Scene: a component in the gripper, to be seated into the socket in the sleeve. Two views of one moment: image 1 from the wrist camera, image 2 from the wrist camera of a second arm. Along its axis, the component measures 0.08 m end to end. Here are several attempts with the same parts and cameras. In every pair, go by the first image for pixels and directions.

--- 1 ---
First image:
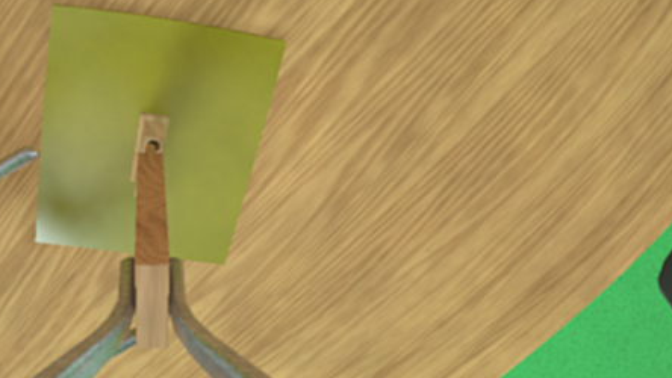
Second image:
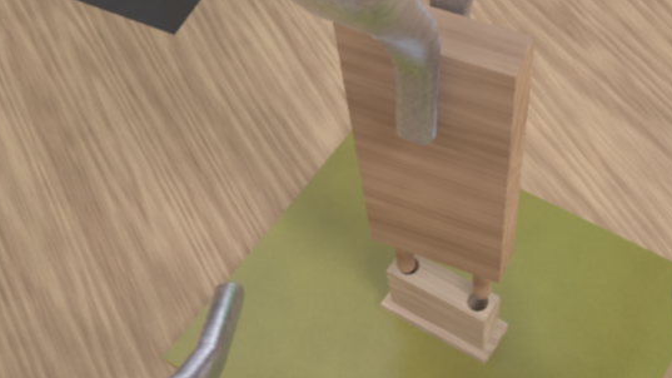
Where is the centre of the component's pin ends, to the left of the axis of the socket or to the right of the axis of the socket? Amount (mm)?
Right, 0.3 mm
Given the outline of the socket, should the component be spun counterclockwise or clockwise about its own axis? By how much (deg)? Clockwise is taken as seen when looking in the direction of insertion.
Clockwise, 9°
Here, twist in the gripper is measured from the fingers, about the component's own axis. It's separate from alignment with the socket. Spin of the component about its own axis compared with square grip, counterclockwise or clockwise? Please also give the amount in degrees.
0°
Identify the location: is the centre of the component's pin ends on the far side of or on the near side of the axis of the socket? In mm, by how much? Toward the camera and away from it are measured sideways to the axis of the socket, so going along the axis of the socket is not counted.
Far side, 0.1 mm
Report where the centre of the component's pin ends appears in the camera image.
(150, 170)

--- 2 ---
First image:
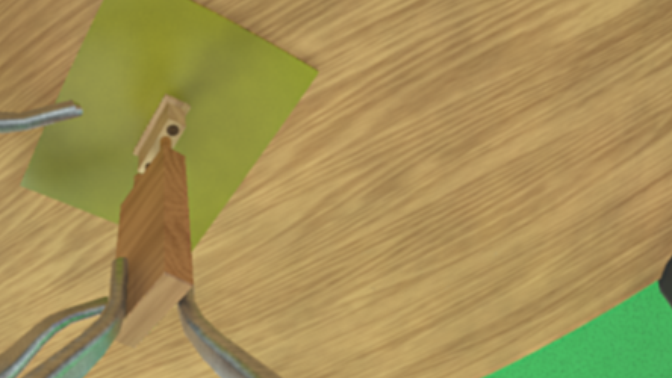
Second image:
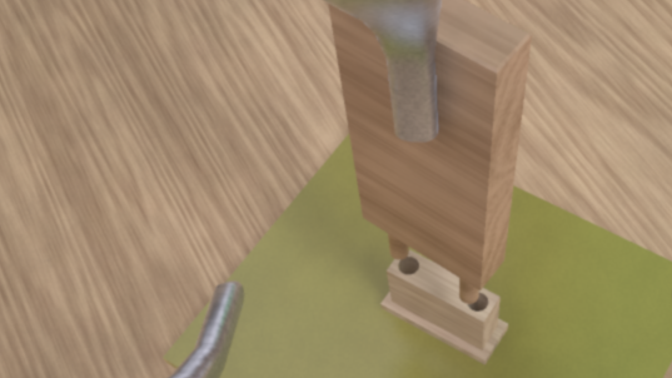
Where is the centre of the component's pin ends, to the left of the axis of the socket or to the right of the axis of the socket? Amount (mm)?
Left, 3.5 mm
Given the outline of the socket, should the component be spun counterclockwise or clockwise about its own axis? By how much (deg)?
Counterclockwise, 4°
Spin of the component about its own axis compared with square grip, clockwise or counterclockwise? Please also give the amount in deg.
Clockwise, 31°
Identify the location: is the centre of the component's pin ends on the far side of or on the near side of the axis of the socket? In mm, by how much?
Near side, 1.6 mm
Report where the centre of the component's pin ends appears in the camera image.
(152, 159)

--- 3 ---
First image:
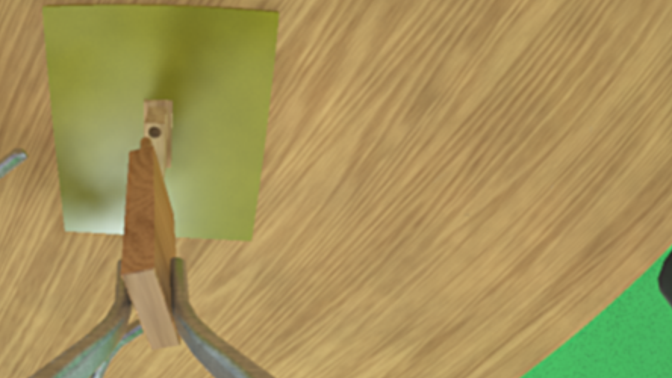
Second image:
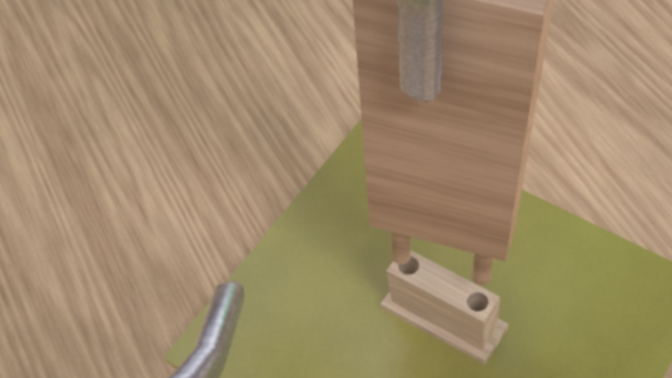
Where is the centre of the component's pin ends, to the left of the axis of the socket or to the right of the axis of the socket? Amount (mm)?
Left, 0.2 mm
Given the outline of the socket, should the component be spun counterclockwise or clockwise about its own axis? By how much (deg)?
Clockwise, 15°
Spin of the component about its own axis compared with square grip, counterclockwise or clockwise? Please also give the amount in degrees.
Counterclockwise, 15°
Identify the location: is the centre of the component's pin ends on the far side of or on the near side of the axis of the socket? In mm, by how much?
Near side, 0.2 mm
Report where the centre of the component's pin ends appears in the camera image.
(152, 162)

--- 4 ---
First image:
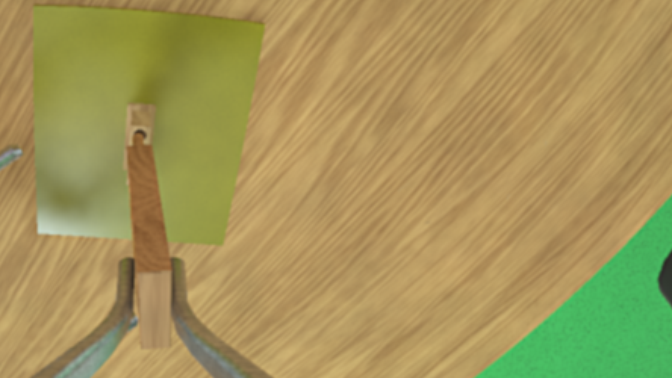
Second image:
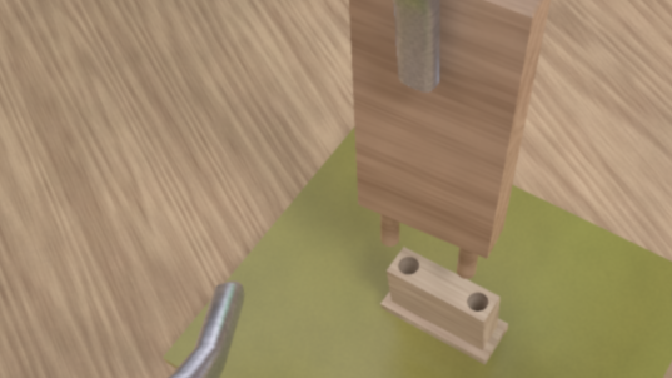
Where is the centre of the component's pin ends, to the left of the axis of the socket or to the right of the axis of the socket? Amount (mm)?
0.0 mm
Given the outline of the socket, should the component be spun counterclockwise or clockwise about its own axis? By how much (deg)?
Clockwise, 6°
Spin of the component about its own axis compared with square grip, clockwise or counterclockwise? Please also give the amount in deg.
Counterclockwise, 1°
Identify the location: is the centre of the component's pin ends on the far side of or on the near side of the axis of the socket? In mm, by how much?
Near side, 3.8 mm
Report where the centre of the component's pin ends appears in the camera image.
(138, 159)
